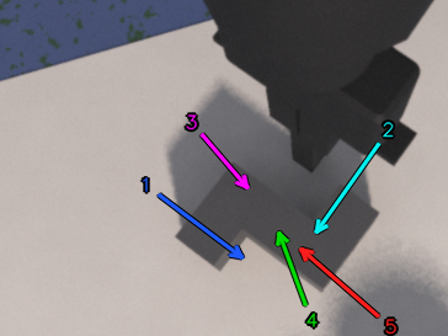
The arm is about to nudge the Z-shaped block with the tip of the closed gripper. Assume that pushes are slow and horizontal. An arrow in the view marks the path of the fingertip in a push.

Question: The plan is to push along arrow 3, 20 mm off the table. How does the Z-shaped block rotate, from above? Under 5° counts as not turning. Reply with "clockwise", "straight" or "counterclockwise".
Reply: straight
